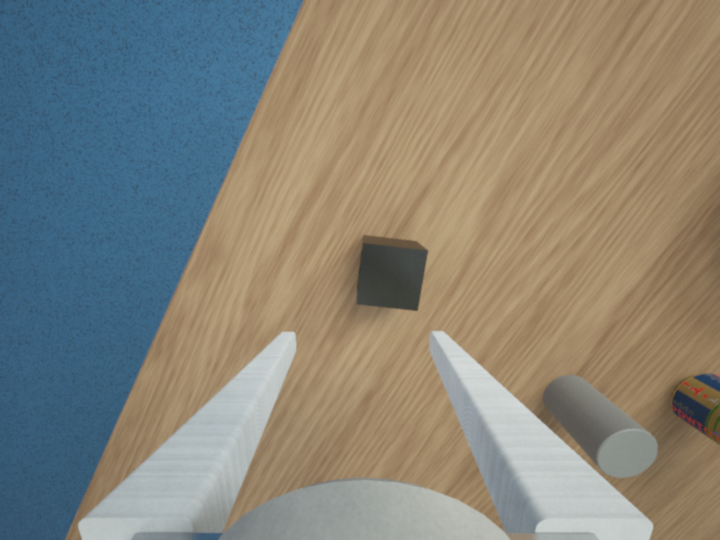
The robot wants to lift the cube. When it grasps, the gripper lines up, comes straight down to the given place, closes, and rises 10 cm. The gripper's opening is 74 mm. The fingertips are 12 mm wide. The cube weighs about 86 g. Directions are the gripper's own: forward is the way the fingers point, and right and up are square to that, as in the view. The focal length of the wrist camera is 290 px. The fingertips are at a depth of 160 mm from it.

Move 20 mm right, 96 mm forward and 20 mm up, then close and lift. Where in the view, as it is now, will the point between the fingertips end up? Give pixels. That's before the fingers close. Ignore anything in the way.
(385, 266)

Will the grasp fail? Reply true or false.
false
